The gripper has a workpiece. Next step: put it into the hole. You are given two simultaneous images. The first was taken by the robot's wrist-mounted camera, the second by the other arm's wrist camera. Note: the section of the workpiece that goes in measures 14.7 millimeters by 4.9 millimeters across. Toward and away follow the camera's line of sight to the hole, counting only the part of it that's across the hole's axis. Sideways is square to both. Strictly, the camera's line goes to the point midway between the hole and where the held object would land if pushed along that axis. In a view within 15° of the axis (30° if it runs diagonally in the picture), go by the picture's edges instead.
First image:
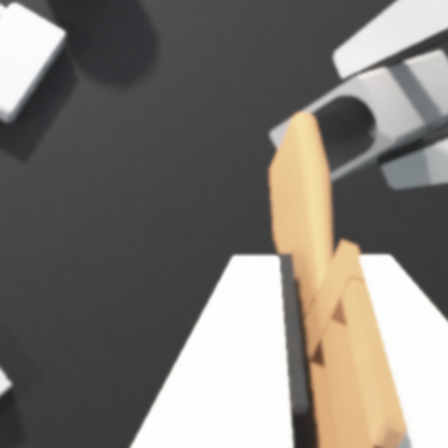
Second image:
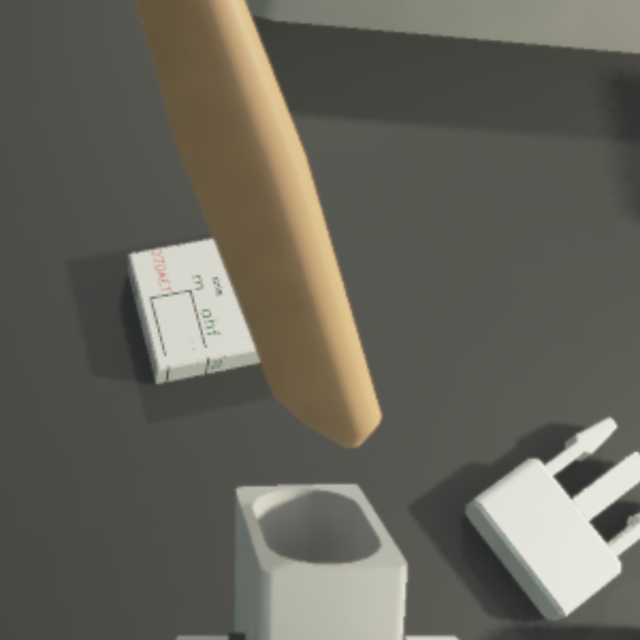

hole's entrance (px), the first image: (330, 137)
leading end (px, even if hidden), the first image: (292, 142)
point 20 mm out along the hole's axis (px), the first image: (277, 158)
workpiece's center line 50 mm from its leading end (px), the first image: (307, 242)
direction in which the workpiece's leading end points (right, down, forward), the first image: [-0.02, -0.21, 0.98]
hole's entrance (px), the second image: (314, 523)
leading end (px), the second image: (332, 427)
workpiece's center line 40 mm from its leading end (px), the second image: (224, 107)
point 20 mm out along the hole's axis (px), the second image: (320, 346)
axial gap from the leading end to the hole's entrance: 1.1 cm
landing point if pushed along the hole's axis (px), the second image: (329, 517)
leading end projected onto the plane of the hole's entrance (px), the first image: (319, 132)
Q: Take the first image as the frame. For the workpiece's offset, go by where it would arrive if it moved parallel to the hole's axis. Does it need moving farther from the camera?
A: No.
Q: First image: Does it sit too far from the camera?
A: Yes.
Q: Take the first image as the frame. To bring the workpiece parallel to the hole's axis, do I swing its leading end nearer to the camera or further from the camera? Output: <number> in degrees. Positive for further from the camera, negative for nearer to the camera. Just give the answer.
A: -29
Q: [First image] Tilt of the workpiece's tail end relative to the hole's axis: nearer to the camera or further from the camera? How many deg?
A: nearer, 29 degrees
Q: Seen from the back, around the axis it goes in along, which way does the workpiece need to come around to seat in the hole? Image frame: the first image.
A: Clockwise
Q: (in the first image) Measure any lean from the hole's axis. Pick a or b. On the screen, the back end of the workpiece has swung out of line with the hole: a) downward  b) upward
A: a
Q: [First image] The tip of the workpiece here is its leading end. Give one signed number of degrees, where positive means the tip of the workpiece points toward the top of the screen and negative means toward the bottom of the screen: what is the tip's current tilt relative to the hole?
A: 16
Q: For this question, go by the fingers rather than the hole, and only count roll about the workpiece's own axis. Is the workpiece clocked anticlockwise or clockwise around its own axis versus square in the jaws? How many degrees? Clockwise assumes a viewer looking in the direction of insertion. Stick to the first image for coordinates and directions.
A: clockwise, 23 degrees
